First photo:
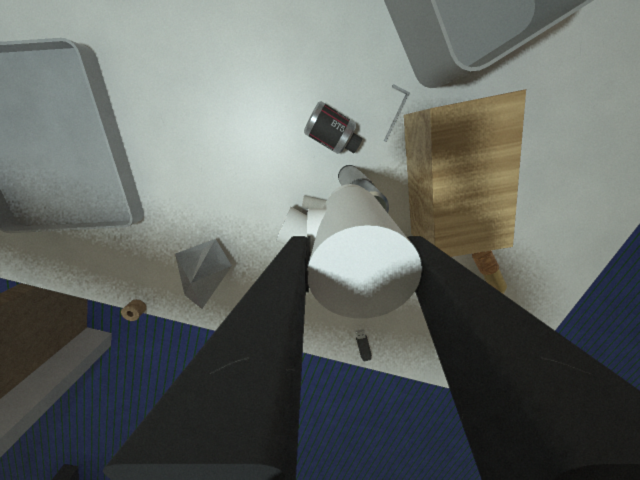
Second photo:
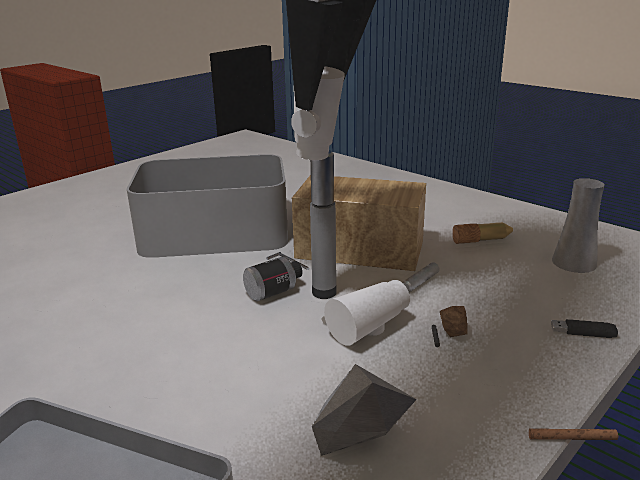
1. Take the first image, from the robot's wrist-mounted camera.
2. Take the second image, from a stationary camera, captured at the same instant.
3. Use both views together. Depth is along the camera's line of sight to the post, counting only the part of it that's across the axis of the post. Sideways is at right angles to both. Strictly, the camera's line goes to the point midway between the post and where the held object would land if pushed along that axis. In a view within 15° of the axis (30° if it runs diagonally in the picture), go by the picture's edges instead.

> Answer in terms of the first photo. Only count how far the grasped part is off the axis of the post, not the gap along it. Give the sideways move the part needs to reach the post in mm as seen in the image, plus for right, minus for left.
+11.3 mm
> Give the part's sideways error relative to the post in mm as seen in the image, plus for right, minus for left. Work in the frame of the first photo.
-11.3 mm
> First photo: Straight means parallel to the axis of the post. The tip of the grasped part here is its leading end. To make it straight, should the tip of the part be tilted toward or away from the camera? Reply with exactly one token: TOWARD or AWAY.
AWAY
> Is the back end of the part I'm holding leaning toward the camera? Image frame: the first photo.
No.
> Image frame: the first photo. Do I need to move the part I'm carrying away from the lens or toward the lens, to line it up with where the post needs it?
I need to move it away from the lens.
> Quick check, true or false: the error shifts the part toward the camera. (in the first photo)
True
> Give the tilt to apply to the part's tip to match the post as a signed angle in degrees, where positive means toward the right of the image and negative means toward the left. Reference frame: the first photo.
-5°
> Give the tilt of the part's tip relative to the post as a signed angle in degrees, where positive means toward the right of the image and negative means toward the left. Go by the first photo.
+5°
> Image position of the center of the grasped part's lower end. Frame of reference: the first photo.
(349, 206)
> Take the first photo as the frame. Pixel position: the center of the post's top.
(372, 209)
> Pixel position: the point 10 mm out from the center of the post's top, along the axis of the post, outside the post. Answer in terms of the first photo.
(375, 213)
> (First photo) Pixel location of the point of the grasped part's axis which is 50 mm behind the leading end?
(357, 247)
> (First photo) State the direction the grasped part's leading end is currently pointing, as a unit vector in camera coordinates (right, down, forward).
[0.02, -0.47, 0.88]
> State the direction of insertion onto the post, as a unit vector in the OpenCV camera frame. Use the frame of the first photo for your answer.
[0.00, -0.36, 0.93]
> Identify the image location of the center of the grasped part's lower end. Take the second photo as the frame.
(312, 154)
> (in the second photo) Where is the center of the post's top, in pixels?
(321, 151)
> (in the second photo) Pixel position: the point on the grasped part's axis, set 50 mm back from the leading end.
(316, 98)
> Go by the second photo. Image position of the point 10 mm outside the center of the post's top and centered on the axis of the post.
(321, 141)
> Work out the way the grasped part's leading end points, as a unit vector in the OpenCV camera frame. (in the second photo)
[-0.08, 0.86, 0.50]
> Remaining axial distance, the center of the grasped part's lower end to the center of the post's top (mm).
1.8 mm
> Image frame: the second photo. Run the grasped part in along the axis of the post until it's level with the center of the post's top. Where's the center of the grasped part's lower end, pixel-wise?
(312, 156)
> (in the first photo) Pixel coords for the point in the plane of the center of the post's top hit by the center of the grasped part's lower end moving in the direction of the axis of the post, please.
(349, 205)
